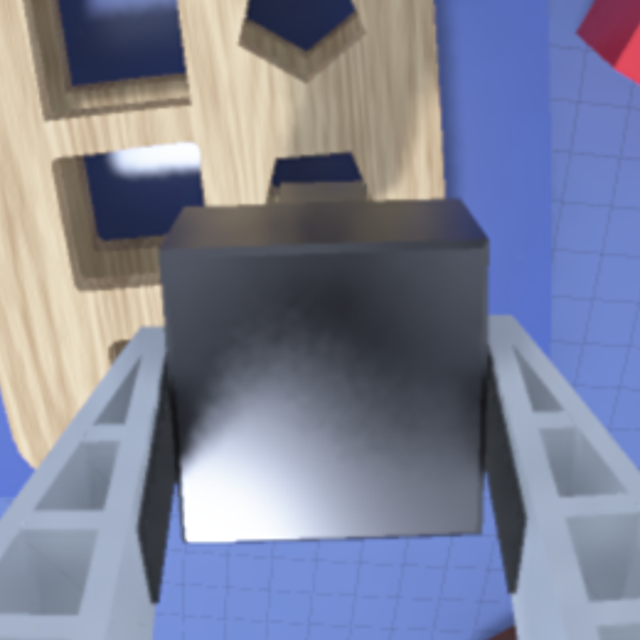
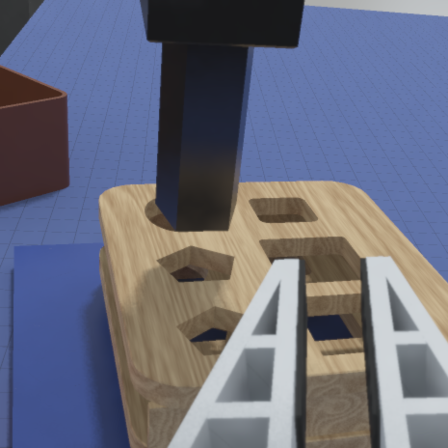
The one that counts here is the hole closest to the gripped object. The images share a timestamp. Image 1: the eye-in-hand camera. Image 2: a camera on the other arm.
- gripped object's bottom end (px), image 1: [323, 237]
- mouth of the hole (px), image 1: [318, 203]
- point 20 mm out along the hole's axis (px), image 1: [318, 236]
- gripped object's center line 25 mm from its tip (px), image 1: [324, 265]
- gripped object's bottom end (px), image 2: [197, 210]
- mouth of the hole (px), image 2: [198, 264]
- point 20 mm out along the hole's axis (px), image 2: [200, 212]
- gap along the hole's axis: 20.5 mm
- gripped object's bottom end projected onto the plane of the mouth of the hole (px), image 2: [195, 264]
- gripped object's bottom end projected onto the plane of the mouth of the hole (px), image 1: [322, 203]

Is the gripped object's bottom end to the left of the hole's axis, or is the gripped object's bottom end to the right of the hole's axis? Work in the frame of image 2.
left

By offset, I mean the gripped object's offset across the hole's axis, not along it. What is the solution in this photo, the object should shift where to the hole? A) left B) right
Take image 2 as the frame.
B

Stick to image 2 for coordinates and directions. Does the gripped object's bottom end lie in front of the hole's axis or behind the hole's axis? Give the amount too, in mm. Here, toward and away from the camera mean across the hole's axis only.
0.2 mm in front

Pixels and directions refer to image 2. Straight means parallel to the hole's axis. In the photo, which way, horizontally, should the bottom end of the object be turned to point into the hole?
Right

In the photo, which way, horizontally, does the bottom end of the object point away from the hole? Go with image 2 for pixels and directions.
Left

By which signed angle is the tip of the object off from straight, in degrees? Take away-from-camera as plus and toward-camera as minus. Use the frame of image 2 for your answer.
+10°

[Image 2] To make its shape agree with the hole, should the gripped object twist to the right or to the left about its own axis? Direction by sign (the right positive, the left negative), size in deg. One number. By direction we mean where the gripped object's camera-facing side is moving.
3
